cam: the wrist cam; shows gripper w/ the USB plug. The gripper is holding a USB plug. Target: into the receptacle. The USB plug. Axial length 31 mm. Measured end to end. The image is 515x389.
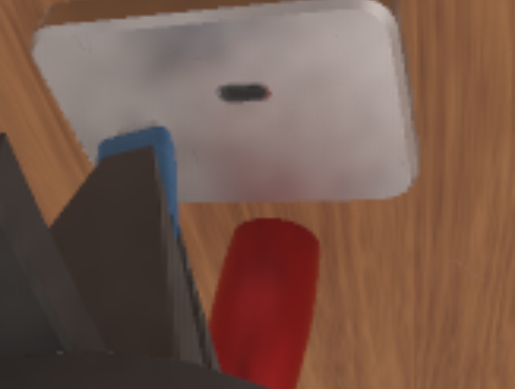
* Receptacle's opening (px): [243, 92]
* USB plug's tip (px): [138, 129]
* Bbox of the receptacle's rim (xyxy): [220, 85, 267, 99]
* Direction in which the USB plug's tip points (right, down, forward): [0.00, -0.37, 0.93]
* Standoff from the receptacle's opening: 8.6 mm
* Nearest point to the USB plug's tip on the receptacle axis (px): [235, 126]
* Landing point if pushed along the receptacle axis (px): [149, 97]
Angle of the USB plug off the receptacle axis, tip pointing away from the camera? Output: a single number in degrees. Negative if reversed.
22
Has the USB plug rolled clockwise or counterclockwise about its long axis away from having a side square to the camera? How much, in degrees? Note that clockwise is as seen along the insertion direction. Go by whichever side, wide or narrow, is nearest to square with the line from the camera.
Counterclockwise, 20°
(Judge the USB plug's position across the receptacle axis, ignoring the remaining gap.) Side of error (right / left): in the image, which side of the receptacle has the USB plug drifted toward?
Left
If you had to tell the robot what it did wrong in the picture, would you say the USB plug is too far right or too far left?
I'd say it's too far left.
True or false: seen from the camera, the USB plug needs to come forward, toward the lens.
True
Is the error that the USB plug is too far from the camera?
Yes
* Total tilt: 24°
